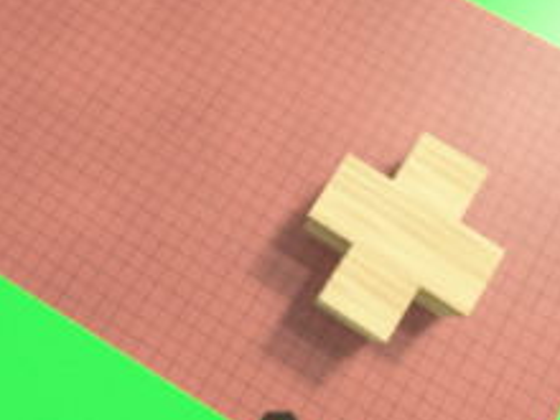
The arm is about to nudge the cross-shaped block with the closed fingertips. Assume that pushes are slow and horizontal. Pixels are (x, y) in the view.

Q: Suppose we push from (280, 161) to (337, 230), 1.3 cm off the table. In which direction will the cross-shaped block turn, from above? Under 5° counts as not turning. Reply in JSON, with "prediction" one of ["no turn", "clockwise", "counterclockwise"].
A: {"prediction": "counterclockwise"}
